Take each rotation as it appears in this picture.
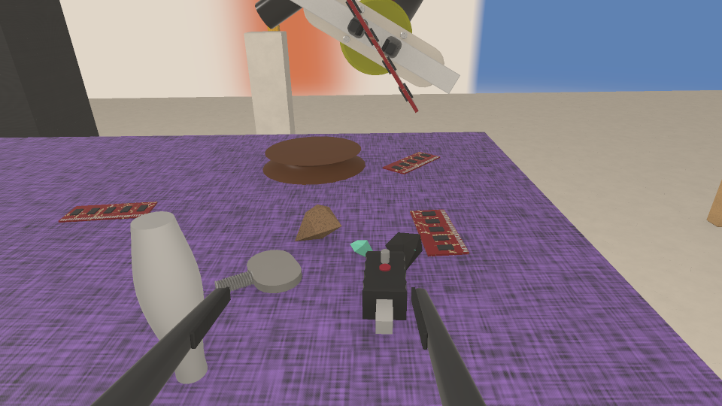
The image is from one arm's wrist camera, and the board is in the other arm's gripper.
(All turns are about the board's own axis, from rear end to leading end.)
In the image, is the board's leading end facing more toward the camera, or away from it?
toward
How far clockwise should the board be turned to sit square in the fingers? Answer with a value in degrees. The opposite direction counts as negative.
-28
